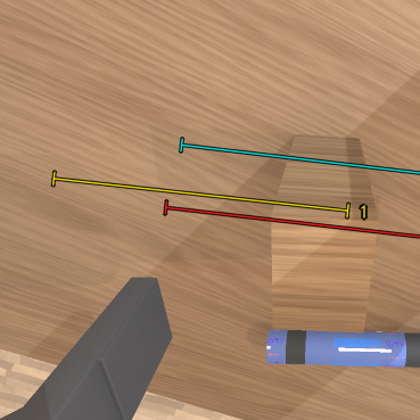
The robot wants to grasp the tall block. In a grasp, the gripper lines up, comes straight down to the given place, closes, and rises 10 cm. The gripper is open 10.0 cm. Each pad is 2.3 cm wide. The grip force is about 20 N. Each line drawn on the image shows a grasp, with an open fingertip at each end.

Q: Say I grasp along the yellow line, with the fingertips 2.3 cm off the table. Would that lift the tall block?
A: No
